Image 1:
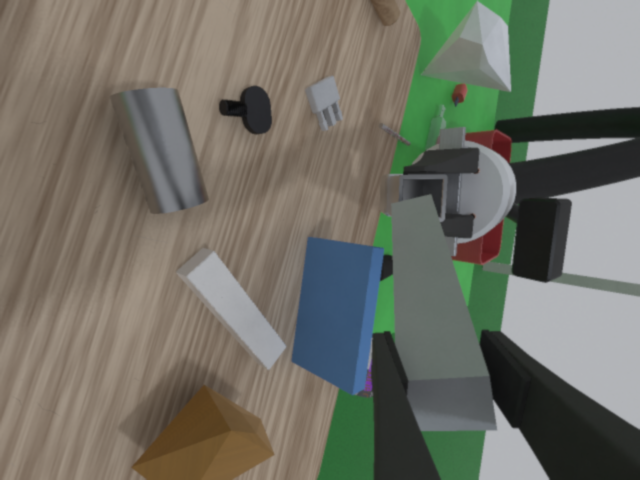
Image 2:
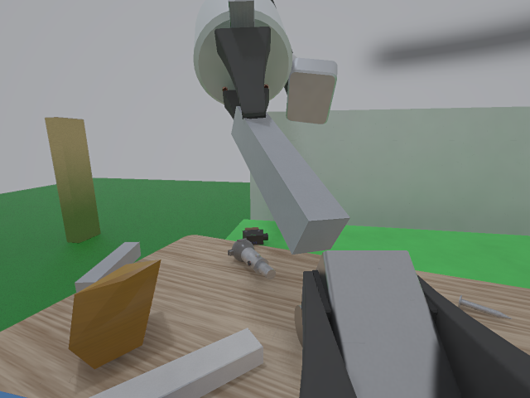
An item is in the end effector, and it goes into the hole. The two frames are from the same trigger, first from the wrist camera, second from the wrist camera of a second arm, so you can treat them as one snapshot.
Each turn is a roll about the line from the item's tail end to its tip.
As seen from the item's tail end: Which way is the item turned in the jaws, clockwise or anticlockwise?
Anticlockwise
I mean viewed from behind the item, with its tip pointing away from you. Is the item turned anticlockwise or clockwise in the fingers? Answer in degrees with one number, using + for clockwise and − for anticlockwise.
-18
